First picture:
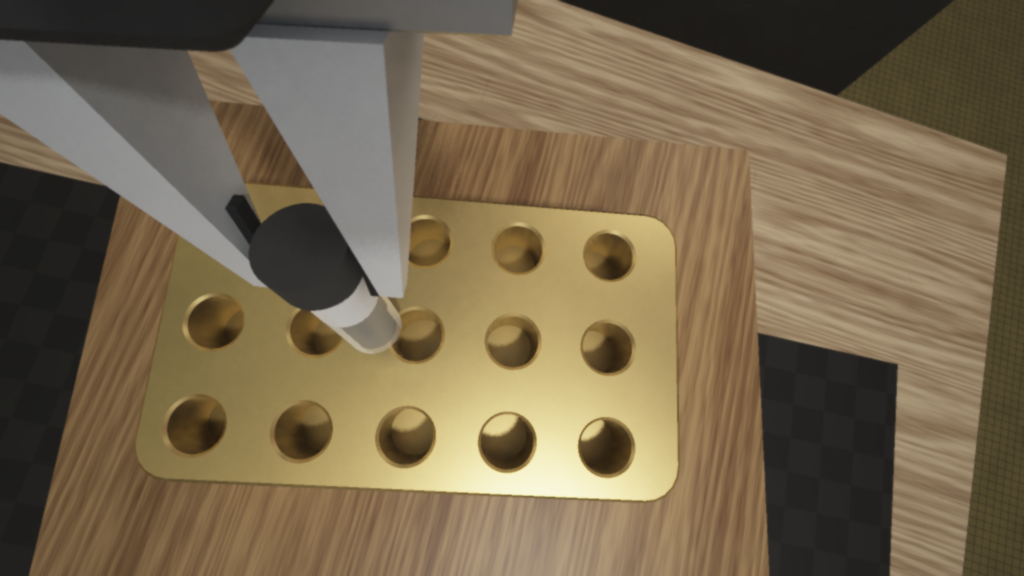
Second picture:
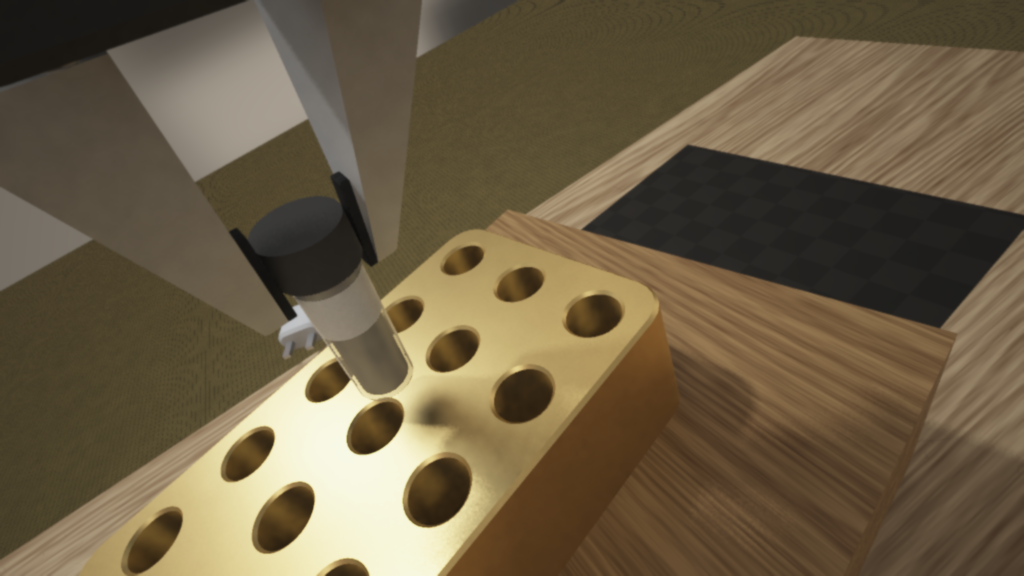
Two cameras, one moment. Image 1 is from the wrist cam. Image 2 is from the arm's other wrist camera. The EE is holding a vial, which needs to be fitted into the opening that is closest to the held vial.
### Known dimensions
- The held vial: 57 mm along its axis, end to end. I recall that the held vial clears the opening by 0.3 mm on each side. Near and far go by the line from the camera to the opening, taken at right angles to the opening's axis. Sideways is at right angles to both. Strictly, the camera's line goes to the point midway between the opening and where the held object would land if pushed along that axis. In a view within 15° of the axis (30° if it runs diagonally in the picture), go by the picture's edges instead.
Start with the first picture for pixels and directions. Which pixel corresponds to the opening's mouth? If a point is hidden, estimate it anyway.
[415, 335]
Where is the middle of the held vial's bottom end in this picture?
[375, 328]
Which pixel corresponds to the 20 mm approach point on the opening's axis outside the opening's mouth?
[407, 327]
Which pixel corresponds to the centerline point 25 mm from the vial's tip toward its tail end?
[349, 300]
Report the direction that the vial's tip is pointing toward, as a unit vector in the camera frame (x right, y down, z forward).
[0.01, 0.37, 0.93]
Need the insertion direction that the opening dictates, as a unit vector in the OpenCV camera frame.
[-0.07, 0.20, 0.98]
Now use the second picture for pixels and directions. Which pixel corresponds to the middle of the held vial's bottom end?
[386, 377]
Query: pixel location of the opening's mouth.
[375, 425]
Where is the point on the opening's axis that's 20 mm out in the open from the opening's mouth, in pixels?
[337, 387]
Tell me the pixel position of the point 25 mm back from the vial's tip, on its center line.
[354, 322]
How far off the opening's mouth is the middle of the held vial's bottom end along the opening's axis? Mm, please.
10.7 mm
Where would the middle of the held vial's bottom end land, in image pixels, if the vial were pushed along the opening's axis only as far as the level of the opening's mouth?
[403, 397]
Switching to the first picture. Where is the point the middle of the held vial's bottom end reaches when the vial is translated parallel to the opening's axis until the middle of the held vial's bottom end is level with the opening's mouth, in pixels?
[381, 331]
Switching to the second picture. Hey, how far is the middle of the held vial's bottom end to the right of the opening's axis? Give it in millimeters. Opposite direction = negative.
+11.5
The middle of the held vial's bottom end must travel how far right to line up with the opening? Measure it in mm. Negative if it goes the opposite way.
-11.5
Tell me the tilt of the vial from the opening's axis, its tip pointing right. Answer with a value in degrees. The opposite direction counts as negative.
-6
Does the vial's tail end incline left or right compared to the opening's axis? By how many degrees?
6° right
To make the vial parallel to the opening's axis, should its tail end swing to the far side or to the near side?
far side
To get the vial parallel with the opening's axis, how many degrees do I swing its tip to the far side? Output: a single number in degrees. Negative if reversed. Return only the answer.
-10
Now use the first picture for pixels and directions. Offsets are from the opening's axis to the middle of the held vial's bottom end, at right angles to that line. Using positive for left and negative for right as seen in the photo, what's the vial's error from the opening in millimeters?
+11.5 mm
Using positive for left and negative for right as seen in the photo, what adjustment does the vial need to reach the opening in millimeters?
-11.5 mm
